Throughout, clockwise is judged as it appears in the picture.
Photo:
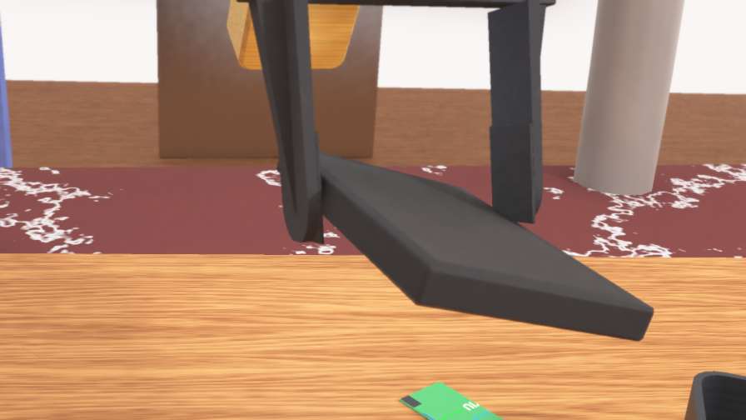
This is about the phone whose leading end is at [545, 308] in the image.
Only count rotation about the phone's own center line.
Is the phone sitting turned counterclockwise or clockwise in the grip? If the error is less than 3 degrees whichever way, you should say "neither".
clockwise
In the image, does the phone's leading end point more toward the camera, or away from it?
toward
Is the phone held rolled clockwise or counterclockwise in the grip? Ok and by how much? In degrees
16 degrees clockwise
